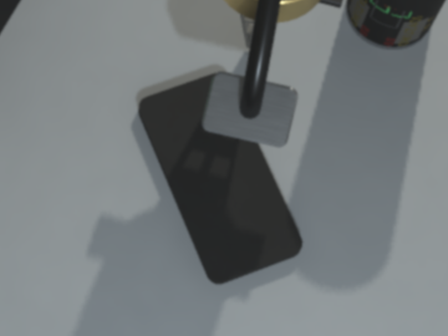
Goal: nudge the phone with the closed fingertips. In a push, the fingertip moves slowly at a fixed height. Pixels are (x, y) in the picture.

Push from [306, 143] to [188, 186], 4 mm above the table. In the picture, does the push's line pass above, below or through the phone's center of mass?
Through it

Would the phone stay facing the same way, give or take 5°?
Yes
